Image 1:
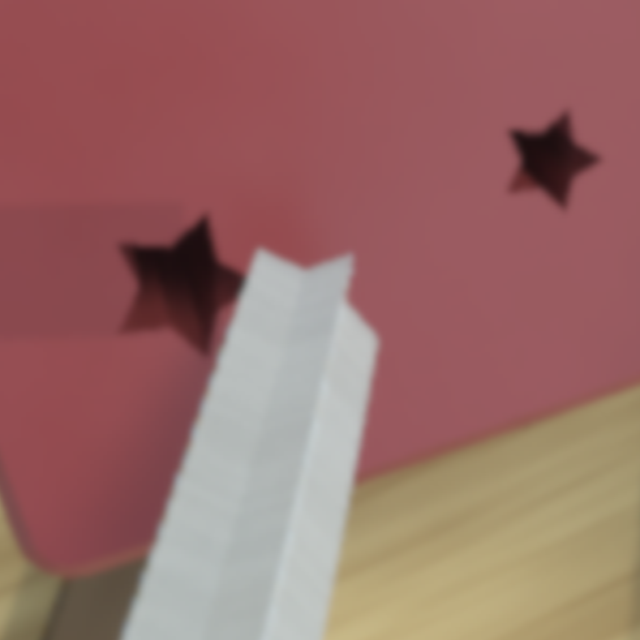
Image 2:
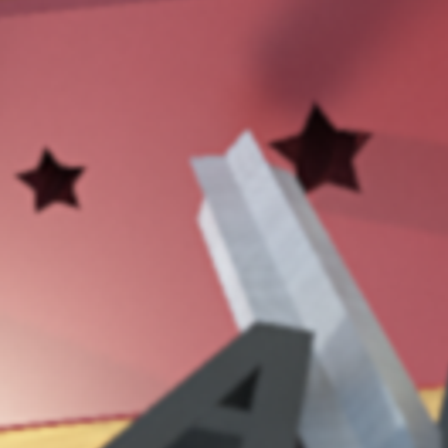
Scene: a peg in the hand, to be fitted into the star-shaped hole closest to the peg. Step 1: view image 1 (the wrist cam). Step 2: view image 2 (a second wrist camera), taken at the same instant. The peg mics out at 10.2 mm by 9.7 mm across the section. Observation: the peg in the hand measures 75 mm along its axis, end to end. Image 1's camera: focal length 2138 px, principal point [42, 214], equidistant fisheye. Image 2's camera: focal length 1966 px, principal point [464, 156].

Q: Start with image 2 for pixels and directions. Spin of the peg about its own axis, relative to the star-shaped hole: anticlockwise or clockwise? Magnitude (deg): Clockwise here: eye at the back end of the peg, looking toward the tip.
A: Clockwise, 19°
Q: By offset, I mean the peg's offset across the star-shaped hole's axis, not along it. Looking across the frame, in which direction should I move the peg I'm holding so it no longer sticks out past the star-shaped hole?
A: To the right.
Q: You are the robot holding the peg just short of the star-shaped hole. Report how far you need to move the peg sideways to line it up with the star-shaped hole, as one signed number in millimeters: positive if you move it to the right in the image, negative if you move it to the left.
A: +7.5 mm
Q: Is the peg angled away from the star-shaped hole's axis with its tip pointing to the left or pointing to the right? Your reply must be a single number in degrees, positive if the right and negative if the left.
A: -12
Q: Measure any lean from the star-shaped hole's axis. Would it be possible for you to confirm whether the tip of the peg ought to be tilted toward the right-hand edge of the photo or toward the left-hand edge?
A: It ought to be tilted toward the right-hand edge.
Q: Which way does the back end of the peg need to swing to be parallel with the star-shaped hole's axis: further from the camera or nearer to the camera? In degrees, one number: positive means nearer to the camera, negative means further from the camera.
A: -8
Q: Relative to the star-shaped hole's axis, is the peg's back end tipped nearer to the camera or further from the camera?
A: Nearer
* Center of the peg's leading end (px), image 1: [303, 311]
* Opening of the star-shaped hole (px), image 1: [182, 286]
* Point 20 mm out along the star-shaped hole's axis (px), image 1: [203, 369]
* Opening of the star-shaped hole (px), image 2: [322, 154]
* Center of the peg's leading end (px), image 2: [237, 181]
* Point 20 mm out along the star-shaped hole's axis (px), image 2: [306, 227]
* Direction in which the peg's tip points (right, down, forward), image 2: [-0.23, -0.26, 0.94]
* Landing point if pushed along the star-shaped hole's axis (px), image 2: [248, 147]
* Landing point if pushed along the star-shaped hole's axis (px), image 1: [286, 274]
